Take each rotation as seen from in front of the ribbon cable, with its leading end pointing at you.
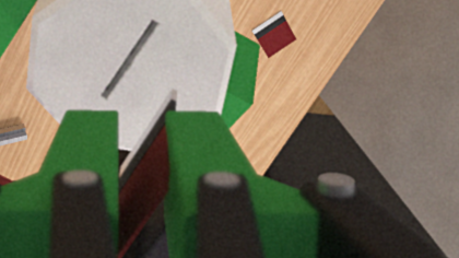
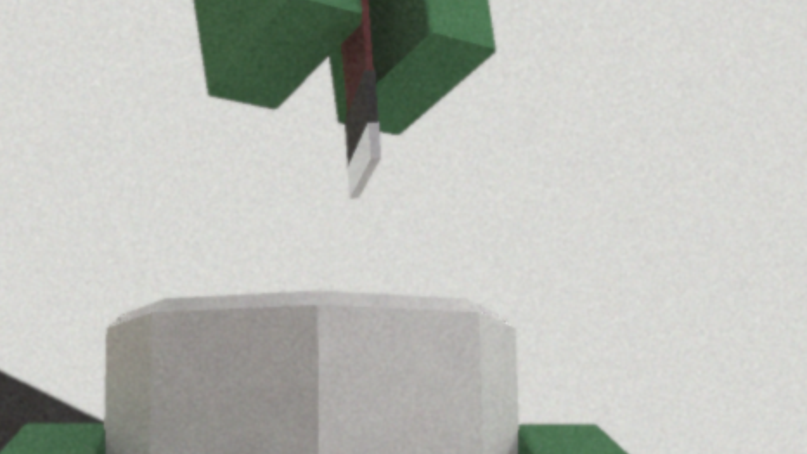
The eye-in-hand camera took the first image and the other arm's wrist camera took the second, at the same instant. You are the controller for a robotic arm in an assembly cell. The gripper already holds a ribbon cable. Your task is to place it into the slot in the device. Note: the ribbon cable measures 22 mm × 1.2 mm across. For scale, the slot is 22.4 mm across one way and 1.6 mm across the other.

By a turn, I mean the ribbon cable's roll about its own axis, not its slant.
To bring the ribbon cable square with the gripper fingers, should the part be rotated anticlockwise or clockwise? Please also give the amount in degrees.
Clockwise, 27°
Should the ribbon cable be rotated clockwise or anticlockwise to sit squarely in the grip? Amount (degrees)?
Clockwise, 27°
